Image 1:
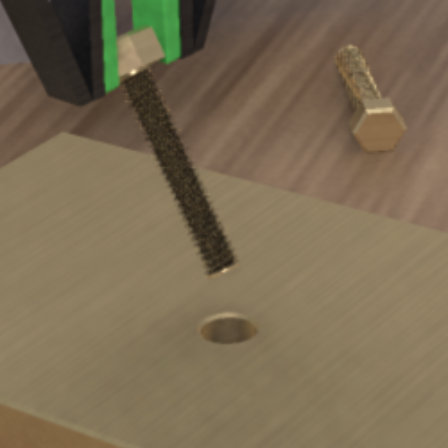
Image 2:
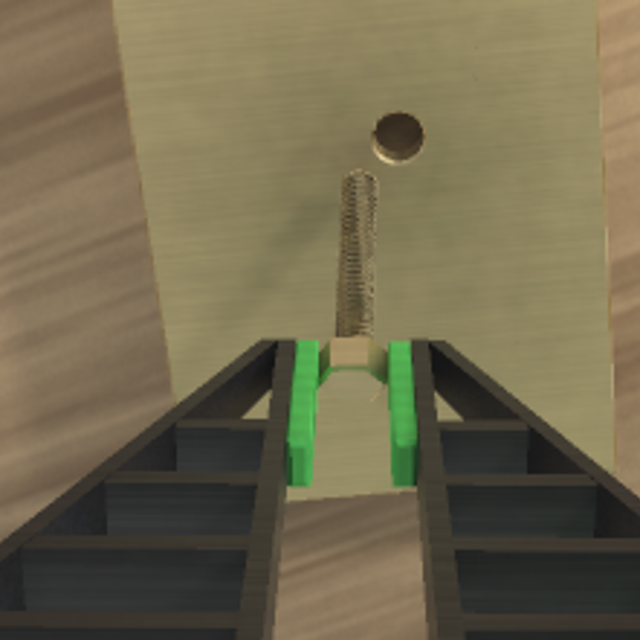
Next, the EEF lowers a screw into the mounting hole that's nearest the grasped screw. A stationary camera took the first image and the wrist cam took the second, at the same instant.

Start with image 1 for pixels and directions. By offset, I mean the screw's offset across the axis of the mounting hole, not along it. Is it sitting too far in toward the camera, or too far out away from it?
Too far out away from it

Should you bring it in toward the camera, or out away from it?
In toward the camera

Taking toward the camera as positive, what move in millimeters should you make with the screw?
5.8 mm

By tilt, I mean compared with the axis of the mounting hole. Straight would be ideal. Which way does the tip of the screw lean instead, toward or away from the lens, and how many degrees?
Toward the lens, 24°

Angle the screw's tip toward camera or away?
away

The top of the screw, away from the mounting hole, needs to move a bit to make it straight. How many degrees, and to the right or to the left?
23° to the right

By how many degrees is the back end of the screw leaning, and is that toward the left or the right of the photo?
23°, toward the left.

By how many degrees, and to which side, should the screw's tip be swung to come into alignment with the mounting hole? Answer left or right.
23 degrees, left
